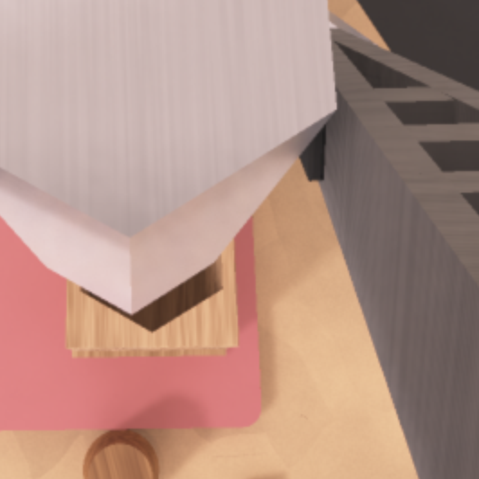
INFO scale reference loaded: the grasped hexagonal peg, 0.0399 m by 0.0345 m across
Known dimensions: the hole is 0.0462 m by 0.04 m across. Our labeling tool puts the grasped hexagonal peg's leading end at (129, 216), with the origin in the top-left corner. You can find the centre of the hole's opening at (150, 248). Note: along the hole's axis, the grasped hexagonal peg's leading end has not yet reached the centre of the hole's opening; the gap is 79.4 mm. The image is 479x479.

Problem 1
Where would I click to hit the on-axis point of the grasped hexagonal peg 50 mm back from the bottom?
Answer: (127, 175)

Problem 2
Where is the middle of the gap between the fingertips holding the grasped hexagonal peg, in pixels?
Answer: (124, 71)

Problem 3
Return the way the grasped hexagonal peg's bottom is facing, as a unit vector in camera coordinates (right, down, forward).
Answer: [0.00, 0.29, 0.96]

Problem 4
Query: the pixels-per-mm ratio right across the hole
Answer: 3.5

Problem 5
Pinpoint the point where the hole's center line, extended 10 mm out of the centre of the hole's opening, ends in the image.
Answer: (151, 244)

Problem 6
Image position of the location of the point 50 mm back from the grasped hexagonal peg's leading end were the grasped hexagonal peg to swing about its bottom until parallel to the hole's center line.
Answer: (127, 175)

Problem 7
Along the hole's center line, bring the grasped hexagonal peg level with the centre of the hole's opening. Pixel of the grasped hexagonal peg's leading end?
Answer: (130, 254)

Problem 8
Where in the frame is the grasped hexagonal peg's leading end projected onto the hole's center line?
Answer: (156, 208)

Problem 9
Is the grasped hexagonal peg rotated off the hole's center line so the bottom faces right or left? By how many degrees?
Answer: 0°

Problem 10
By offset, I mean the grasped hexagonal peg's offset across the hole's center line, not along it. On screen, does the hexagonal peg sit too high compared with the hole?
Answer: No

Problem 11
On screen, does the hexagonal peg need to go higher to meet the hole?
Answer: Yes

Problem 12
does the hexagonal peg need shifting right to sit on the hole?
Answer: yes

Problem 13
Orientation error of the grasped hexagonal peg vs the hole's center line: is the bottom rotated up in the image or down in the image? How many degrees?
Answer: 0°
